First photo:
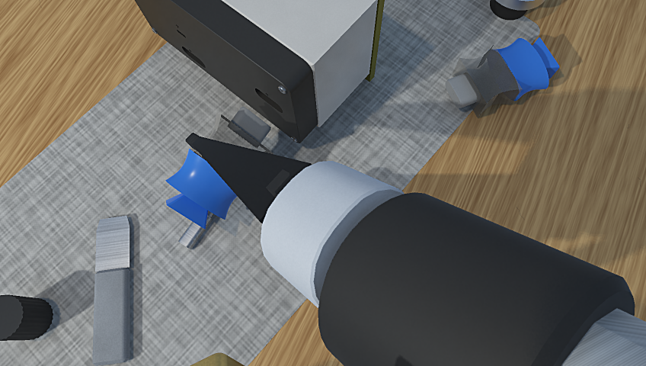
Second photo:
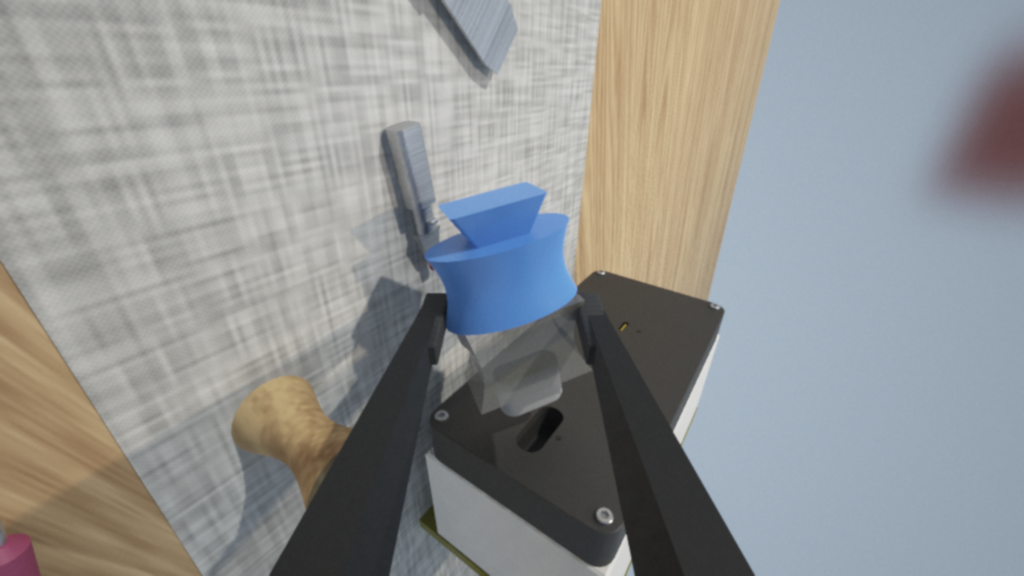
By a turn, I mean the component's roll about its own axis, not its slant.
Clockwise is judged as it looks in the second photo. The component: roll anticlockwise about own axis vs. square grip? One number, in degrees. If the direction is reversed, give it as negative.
20.1
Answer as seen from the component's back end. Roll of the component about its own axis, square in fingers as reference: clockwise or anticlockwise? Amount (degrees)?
Anticlockwise, 20.1°
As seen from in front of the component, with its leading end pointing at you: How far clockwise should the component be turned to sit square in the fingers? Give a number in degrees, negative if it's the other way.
-20.1
